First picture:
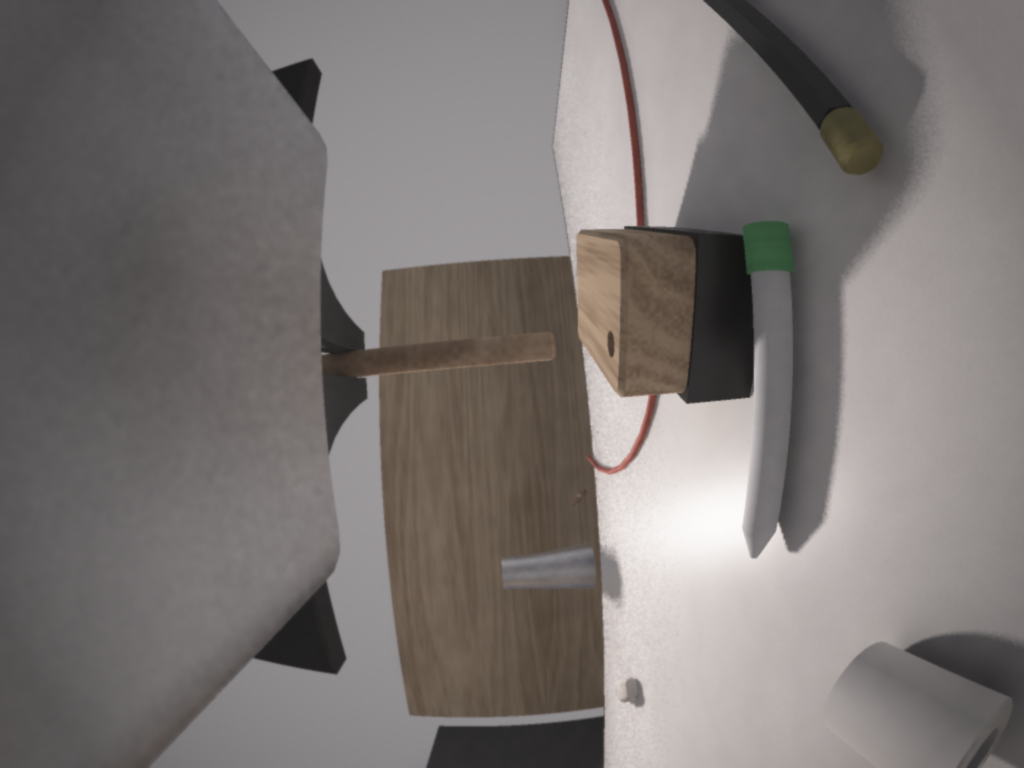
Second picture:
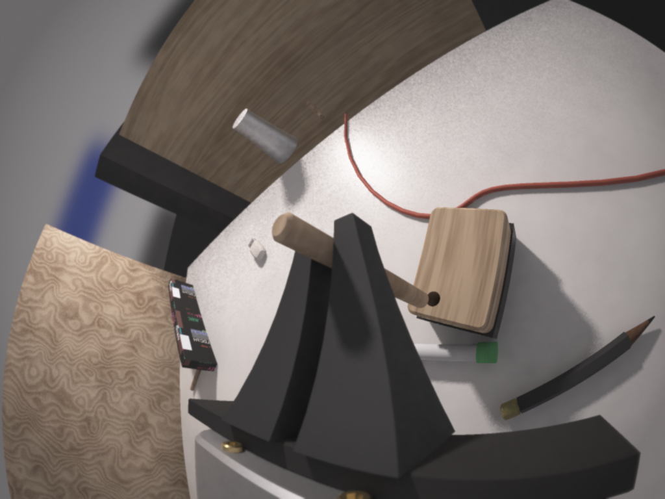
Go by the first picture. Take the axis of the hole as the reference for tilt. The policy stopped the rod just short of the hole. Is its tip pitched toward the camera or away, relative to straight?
Its tip is pitched toward the camera.
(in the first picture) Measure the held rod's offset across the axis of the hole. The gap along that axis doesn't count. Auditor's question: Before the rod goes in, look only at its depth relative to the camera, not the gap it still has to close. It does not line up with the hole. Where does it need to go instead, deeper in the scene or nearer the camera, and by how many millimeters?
Deeper in the scene, 3 mm
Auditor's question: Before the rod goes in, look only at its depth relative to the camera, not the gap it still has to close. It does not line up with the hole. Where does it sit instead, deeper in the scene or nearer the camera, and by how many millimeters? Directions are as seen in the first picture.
Nearer the camera, 3 mm
